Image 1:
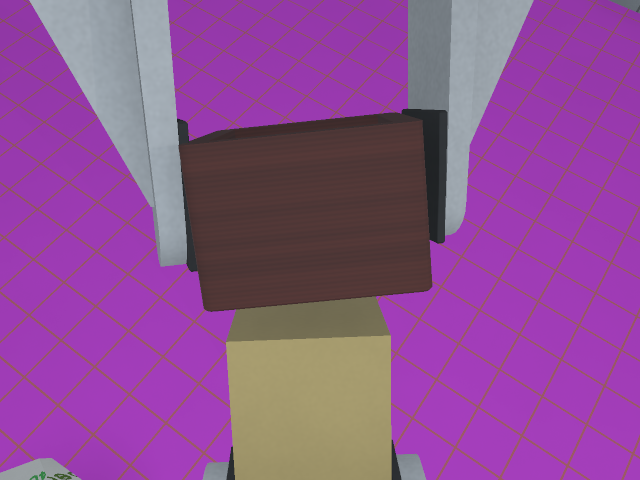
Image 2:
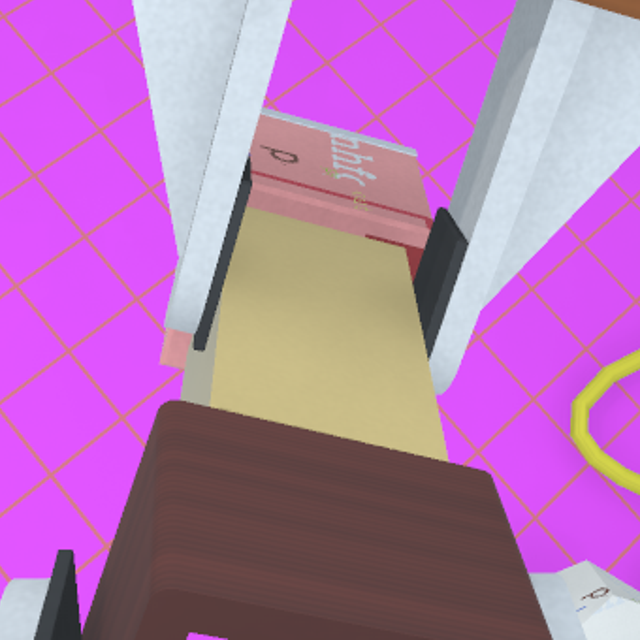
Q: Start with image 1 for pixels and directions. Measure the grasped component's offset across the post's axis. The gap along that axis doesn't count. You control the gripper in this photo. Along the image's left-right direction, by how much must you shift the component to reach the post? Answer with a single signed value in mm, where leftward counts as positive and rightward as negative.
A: +2 mm
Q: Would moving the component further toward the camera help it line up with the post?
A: No
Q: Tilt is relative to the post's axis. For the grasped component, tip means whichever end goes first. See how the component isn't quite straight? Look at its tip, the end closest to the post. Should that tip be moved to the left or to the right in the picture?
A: Left
